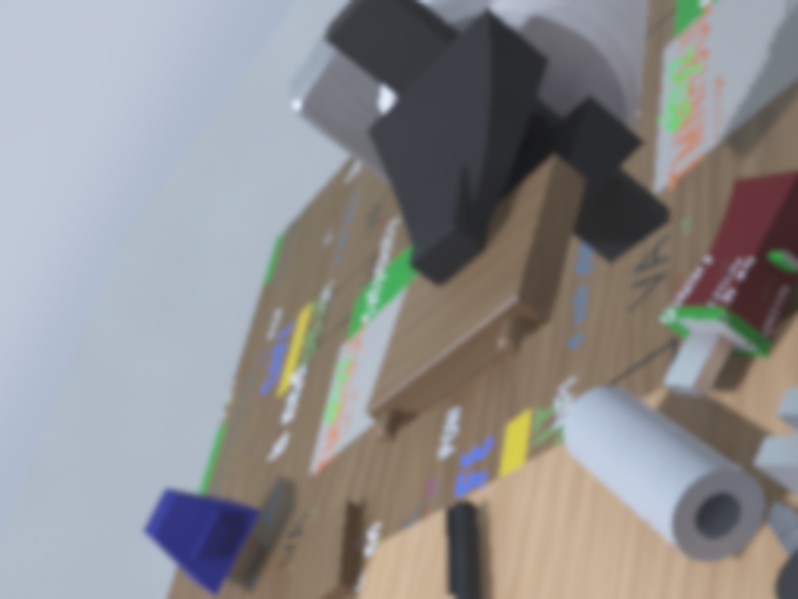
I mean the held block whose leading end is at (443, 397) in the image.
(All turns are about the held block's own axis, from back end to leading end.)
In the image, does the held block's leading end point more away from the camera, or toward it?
toward
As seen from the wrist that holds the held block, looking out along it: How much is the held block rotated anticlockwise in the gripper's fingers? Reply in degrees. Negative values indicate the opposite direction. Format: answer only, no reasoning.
-2.3
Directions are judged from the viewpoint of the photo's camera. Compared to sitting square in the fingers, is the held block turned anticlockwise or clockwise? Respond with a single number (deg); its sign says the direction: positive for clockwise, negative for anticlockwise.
-2.3
